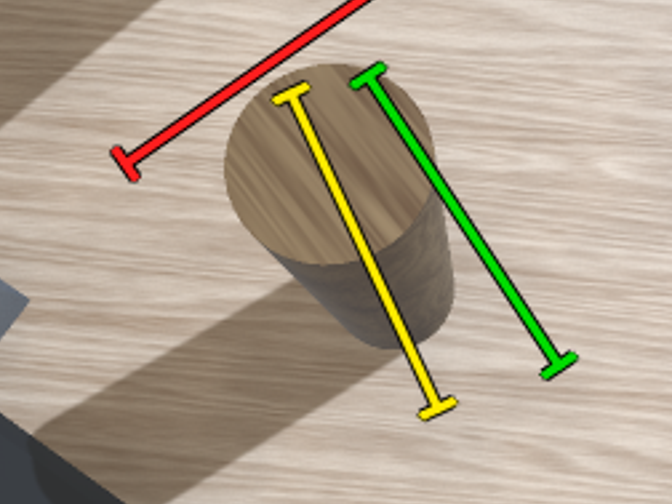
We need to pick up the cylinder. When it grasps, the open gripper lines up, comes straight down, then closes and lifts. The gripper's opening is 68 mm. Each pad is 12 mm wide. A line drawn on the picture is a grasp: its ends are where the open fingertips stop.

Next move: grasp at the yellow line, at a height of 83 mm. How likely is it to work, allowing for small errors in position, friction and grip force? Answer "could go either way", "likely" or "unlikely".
likely
